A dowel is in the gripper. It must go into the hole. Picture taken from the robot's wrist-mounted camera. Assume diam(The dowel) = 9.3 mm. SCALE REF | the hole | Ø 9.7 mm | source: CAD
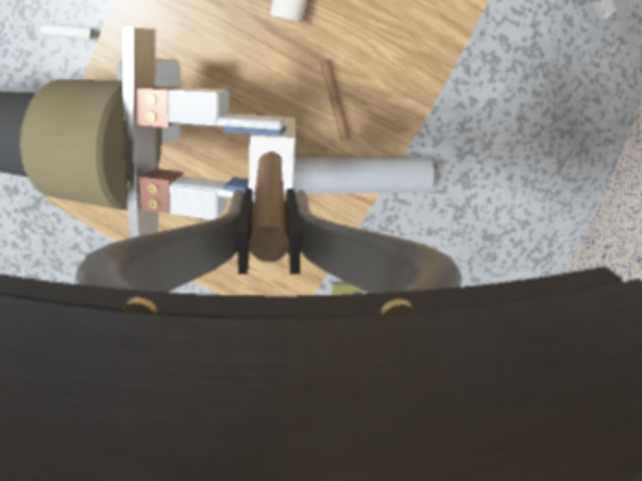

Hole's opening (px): [272, 162]
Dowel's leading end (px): [269, 163]
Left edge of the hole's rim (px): [260, 162]
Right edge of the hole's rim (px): [283, 162]
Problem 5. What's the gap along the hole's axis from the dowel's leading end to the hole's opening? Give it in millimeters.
Unclear at this size: about 20 to 40 mm. A closer look would settle it.
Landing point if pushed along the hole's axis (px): [272, 149]
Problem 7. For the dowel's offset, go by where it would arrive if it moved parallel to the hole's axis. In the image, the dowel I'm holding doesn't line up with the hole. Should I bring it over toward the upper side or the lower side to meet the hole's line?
lower
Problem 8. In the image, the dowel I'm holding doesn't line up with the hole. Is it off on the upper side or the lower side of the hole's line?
upper
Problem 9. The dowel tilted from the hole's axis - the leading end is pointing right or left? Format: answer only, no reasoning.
Left
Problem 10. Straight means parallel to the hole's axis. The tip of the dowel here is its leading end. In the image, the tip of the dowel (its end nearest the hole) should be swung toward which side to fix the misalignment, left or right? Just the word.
right
